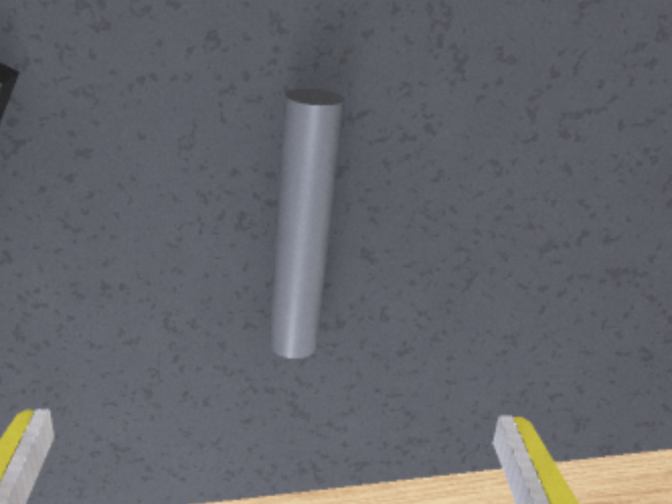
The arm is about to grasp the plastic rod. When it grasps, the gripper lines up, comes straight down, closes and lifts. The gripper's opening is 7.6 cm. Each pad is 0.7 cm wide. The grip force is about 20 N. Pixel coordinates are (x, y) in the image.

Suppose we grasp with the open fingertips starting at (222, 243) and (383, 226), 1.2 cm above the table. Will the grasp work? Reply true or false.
true
